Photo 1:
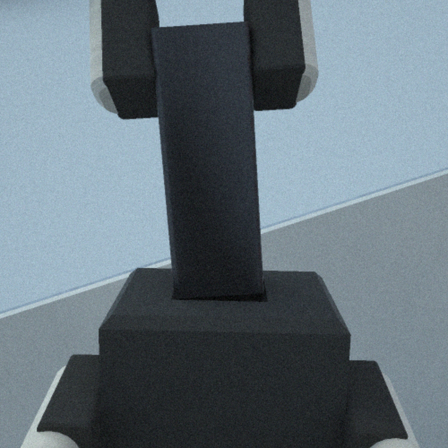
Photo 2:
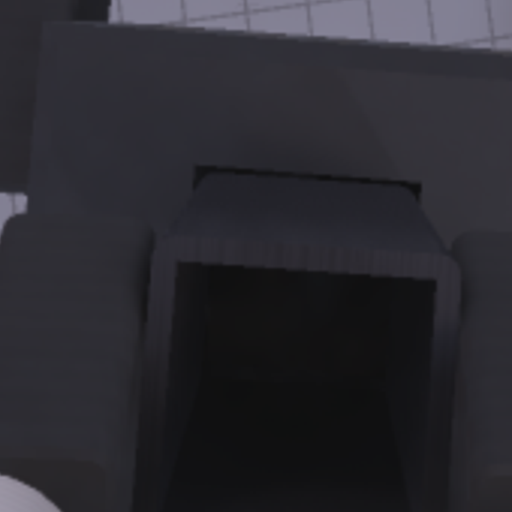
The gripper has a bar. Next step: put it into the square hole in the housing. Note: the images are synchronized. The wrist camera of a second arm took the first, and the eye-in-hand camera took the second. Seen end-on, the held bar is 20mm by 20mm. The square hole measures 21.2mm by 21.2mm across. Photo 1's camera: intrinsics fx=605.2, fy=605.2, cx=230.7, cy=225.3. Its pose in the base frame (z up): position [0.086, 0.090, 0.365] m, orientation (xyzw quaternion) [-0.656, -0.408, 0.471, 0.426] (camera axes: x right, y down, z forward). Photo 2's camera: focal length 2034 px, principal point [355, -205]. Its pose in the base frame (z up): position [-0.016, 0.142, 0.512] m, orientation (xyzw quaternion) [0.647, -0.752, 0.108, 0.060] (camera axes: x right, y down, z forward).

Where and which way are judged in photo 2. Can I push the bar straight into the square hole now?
Not yet. Tilt the bar's tail end 5° to the left, pivoting on its leading end. Then push it straight in.
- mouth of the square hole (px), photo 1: [220, 286]
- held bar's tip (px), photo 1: [219, 282]
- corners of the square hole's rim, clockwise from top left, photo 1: [179, 272], [262, 274], [267, 301], [171, 299]
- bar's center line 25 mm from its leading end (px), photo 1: [212, 176]
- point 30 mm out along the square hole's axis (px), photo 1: [222, 159]
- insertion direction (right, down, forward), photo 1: [-0.02, 0.98, 0.21]
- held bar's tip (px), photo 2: [300, 289]
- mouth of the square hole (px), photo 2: [299, 289]
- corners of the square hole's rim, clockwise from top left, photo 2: [194, 164], [421, 182], [405, 417], [175, 397]
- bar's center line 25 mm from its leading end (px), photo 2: [298, 329]
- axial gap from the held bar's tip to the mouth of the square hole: 1.0 mm
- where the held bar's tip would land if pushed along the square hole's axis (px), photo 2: [301, 288]
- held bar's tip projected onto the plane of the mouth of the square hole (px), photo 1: [219, 286]
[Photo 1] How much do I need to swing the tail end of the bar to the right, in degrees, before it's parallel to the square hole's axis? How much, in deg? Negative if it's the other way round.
5
